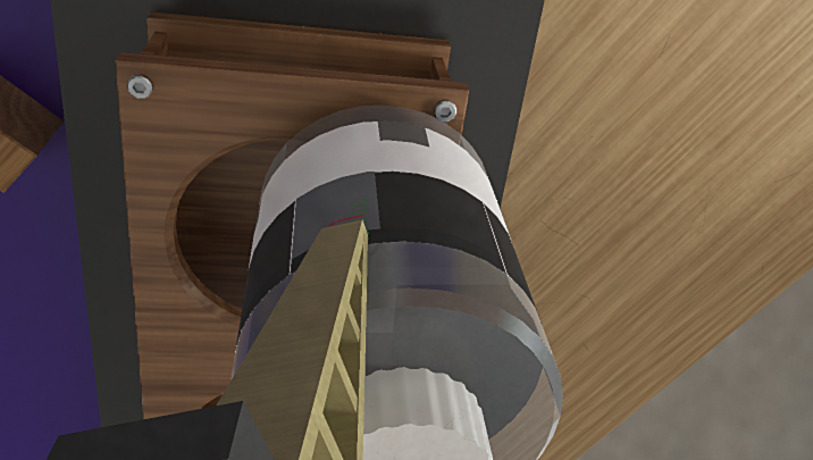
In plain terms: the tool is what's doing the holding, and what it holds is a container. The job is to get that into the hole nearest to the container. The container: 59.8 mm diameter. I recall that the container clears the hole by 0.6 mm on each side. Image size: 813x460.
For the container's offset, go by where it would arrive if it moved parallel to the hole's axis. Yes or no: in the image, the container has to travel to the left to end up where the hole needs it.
Yes

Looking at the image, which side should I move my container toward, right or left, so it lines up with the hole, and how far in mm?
Left, 23 mm

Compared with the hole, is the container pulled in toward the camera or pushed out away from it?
Pulled in
